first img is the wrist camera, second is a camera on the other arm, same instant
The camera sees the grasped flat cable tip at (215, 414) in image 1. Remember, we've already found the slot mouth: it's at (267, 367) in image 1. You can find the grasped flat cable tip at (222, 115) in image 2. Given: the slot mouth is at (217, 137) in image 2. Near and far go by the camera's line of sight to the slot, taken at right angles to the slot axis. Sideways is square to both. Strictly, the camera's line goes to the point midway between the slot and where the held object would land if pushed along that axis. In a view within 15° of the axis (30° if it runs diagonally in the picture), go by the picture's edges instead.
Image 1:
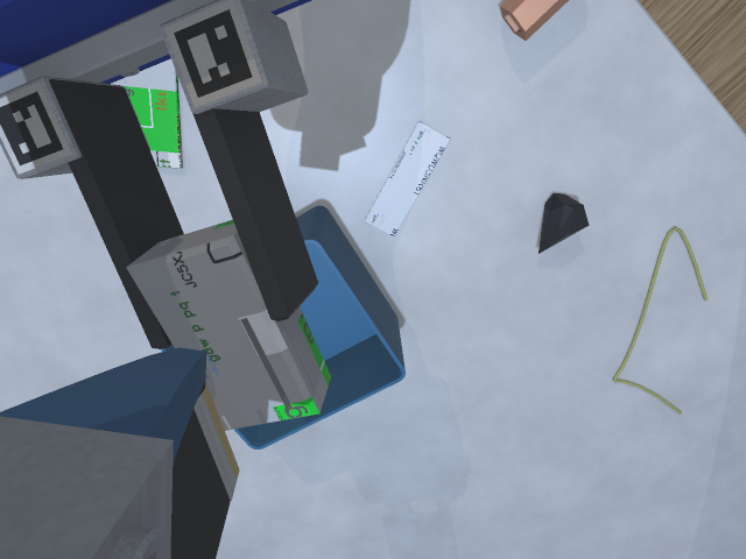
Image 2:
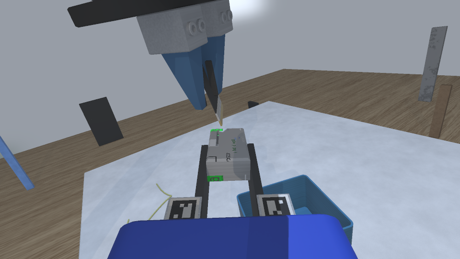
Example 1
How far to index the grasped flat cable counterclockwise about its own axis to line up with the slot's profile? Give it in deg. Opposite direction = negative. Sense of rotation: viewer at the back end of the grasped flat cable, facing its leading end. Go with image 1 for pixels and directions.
+3
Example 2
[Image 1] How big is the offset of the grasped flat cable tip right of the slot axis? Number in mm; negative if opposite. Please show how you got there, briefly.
Leading end at (215, 414), slot at (267, 367)
Gap along the axis ≈ 18.2 mm
Pushed straight in, it lands at (247, 360)
Its miss has a component of 21.1 px left
Scale that way ≈ 4.29 px/mm
Offset = 21.1 / 4.29 = 4.9 mm
Answer: -4.9
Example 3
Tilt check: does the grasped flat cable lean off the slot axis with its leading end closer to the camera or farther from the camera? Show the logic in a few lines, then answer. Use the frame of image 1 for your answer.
If it were straight, the grasped flat cable would be seen about 49° from end-on
It's seen about 28° from end-on
Its back end leans 49 - 28 = 21° closer to the camera, so its leading end points farther from the camera
Answer: farther
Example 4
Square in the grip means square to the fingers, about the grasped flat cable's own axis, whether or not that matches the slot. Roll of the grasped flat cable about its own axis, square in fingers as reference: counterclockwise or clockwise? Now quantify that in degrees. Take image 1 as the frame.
counterclockwise, 23 degrees
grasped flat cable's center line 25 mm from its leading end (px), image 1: (182, 492)
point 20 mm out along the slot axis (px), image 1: (236, 428)
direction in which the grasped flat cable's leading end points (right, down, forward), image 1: [-0.12, -0.19, 0.97]
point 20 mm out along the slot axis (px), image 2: (216, 112)
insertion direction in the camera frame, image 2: [0.02, 0.92, 0.40]
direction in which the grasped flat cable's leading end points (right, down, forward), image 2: [0.33, 0.77, 0.55]
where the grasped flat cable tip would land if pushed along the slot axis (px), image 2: (222, 138)
